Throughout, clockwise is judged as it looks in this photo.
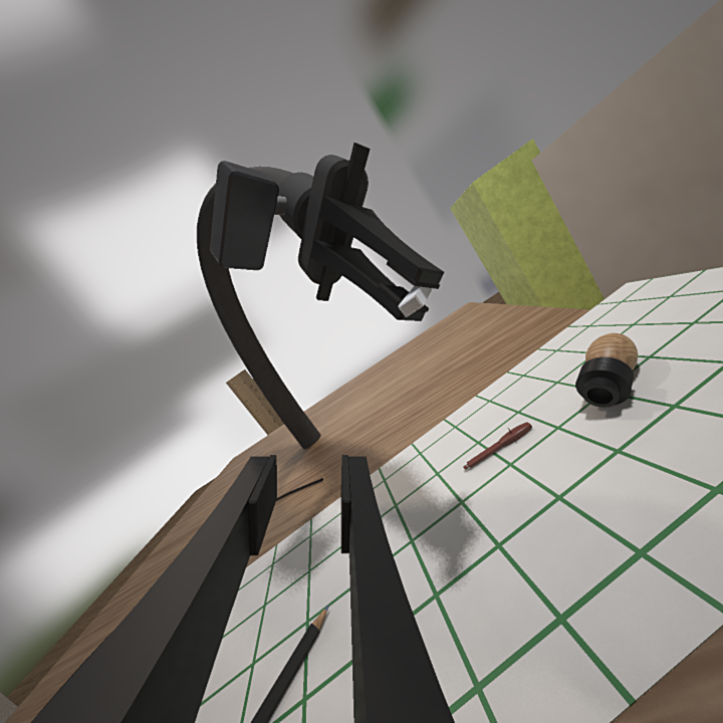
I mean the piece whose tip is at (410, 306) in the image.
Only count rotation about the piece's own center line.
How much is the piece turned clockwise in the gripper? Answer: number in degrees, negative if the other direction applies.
+31
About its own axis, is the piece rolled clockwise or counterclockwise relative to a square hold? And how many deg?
31 degrees clockwise
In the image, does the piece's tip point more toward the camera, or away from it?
Toward
